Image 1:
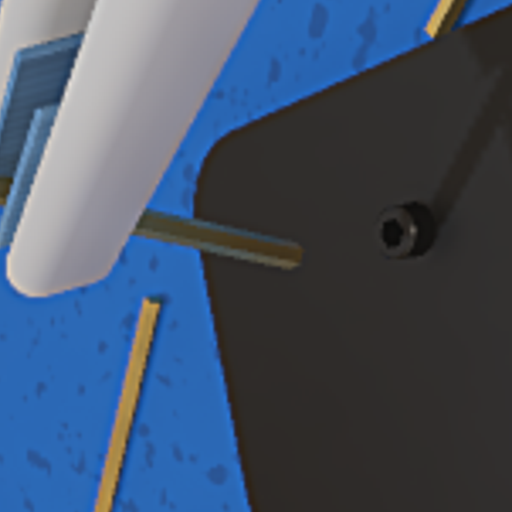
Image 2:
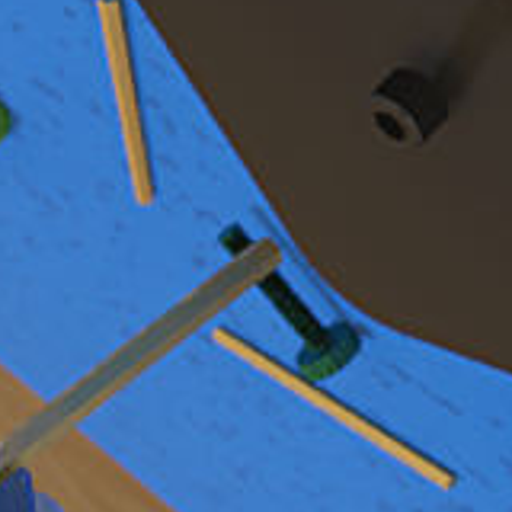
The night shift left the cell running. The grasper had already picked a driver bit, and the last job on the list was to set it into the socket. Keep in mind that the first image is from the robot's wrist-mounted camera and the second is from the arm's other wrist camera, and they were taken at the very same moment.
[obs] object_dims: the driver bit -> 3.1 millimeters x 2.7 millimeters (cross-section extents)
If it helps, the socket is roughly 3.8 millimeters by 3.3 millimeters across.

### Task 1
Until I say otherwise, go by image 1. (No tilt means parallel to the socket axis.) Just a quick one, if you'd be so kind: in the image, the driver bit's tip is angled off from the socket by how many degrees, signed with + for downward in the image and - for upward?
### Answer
+15°

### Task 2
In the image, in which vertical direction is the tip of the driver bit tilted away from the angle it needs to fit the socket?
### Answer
Down

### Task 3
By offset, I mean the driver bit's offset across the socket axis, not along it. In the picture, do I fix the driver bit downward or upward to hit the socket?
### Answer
Fix it upward in the picture.

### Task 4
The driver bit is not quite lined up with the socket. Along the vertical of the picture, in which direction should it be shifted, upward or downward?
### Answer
Upward

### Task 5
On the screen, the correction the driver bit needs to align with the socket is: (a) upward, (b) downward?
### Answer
(a) upward

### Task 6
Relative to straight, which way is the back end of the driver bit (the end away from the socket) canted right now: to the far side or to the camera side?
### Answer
Camera side

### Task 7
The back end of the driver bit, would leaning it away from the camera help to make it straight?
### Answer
Yes

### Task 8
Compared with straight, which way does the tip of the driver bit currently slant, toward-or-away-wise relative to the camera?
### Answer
Away from the camera
